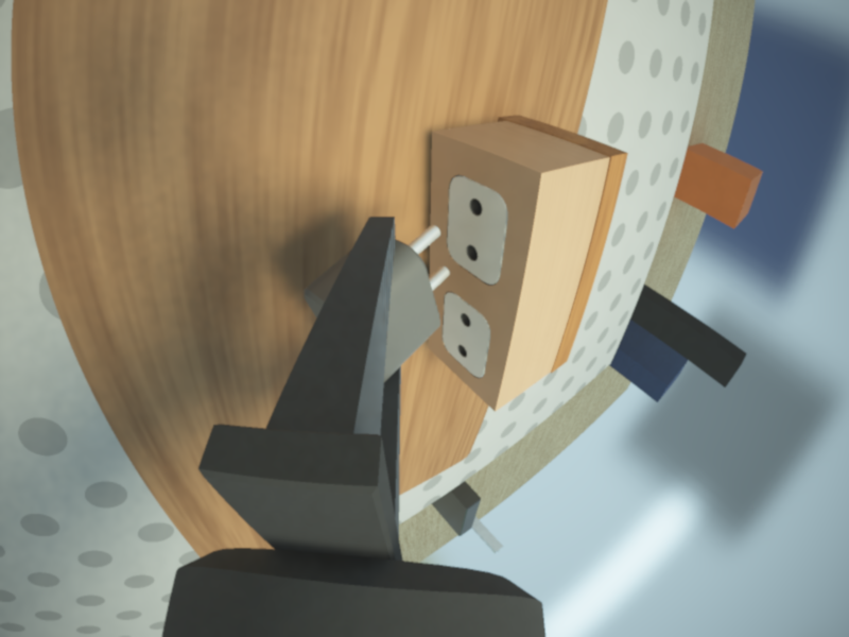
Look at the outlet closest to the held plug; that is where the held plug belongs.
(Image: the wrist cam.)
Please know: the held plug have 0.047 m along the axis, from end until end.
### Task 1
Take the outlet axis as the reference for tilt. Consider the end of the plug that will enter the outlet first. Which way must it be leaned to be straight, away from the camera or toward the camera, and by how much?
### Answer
Away from the camera, 2.0°
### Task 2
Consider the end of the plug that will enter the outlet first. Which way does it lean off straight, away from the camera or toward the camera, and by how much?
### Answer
Toward the camera, 2.0°
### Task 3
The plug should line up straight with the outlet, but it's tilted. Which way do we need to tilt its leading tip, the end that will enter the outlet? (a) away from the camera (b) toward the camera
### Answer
a
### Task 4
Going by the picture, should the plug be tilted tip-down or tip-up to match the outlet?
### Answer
tip-down
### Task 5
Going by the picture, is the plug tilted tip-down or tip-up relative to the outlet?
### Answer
tip-up
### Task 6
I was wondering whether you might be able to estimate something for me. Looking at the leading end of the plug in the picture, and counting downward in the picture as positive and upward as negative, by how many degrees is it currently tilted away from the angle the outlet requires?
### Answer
-18.1°
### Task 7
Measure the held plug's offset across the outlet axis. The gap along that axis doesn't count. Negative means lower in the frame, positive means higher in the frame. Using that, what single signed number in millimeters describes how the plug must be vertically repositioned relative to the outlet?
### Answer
+3 mm
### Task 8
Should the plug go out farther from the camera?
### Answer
No
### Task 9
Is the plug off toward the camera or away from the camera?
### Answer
away from the camera
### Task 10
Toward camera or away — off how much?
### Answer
2 mm away from the camera.
